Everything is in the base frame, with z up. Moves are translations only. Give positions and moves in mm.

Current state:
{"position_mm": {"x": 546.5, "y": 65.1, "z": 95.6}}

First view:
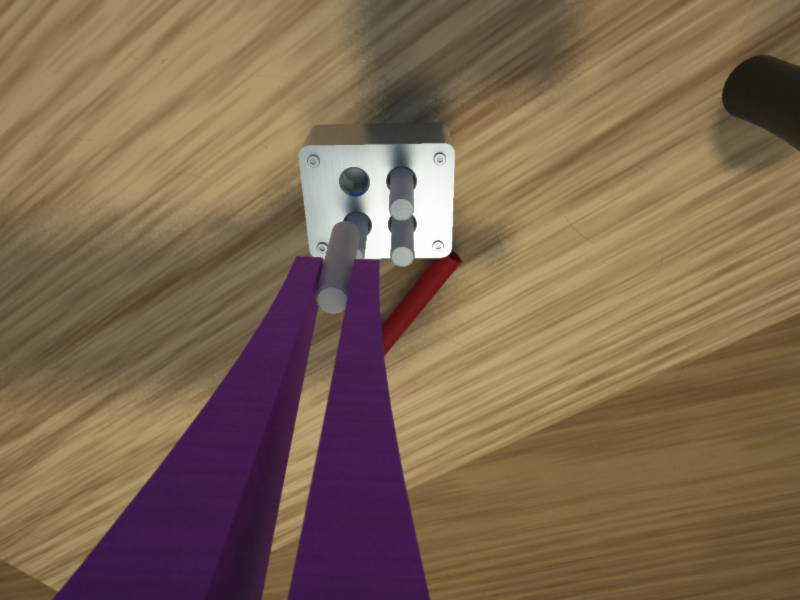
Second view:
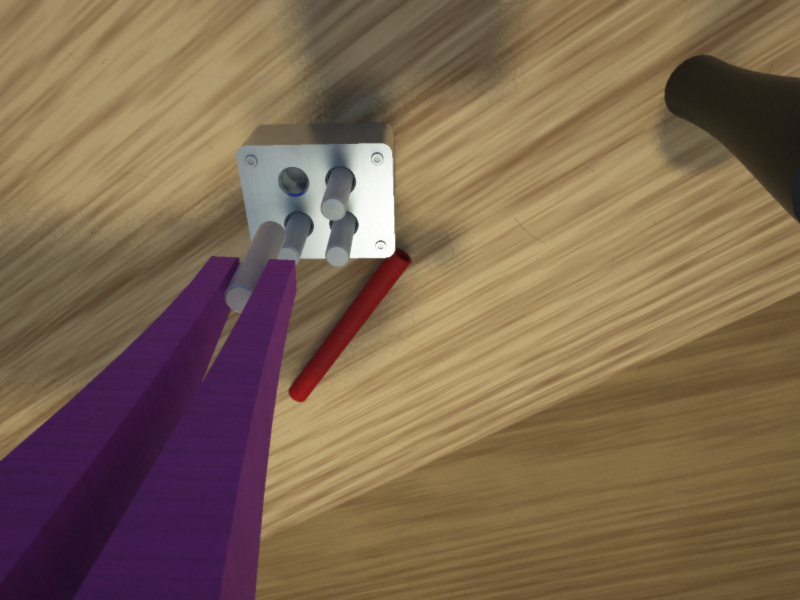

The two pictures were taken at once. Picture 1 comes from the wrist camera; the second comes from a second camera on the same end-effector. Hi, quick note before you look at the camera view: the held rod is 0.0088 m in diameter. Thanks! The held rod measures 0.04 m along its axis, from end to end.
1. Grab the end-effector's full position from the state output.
{"x": 546.5, "y": 65.1, "z": 95.6}
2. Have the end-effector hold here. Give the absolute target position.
{"x": 546.5, "y": 65.1, "z": 95.6}
